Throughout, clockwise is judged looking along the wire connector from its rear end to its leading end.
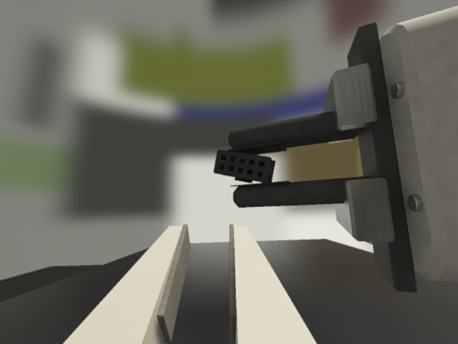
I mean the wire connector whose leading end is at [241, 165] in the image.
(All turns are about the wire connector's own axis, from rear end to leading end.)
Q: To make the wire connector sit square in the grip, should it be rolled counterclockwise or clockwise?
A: Clockwise
